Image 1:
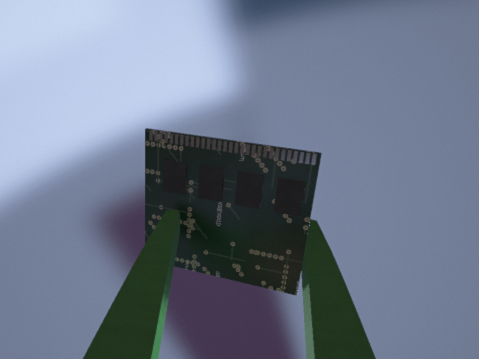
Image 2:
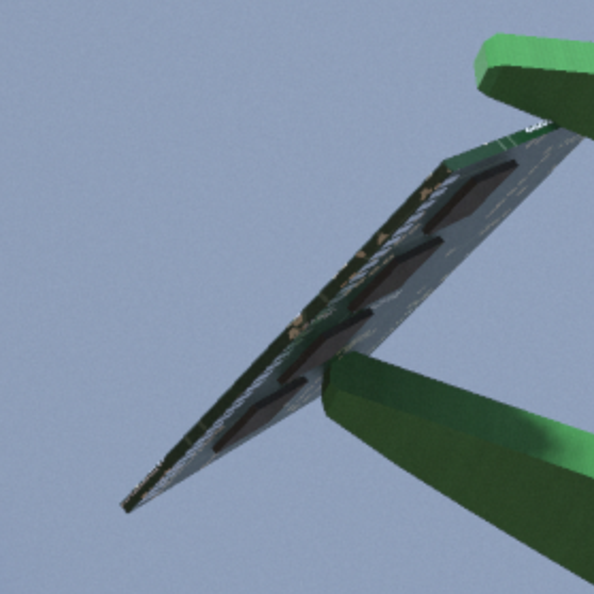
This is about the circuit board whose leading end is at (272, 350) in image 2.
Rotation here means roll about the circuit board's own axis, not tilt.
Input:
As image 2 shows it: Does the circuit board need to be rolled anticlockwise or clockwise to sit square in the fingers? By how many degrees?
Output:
anticlockwise, 15 deg
